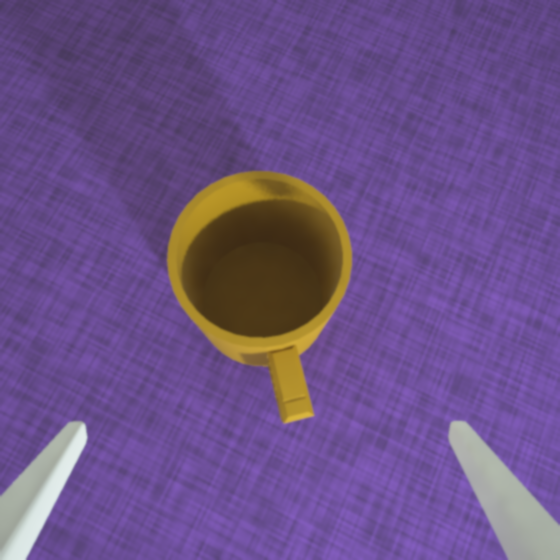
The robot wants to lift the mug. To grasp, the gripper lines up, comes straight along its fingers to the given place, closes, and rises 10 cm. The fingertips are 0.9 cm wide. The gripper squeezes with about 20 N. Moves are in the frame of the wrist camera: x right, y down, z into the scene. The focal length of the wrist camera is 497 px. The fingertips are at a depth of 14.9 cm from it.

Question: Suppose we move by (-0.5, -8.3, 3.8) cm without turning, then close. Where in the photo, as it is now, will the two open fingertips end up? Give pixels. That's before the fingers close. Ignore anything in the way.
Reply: (112, 179) and (402, 181)

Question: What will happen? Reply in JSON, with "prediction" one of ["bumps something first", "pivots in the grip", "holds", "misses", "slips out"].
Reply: {"prediction": "misses"}

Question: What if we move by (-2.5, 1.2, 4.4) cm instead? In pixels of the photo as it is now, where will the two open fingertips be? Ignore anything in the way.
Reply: (66, 426) and (347, 426)

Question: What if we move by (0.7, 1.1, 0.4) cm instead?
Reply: (113, 461) and (465, 460)

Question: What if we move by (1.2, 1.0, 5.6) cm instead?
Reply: (167, 413) and (431, 413)

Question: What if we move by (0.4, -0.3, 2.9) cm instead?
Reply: (129, 397) and (432, 397)
